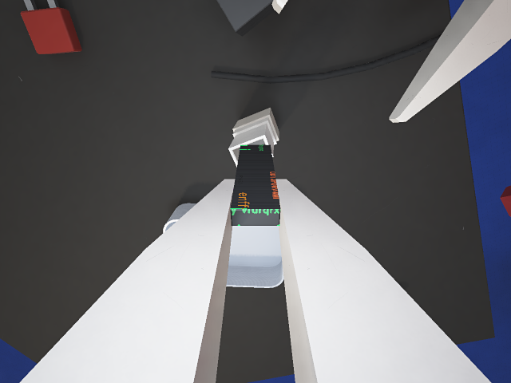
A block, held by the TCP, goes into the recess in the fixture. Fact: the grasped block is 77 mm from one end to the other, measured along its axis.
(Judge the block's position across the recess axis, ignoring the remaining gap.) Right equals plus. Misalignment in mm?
2.7 mm
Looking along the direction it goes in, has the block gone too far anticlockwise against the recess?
No
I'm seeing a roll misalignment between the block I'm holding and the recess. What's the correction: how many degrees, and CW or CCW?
22° CCW
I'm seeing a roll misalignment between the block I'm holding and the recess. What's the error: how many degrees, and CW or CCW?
22° CW
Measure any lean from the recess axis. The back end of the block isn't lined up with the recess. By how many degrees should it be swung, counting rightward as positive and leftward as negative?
-5°
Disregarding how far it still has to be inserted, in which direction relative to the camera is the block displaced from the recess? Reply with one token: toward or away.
toward
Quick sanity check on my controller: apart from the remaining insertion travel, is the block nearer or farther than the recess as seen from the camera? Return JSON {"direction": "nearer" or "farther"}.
{"direction": "nearer"}
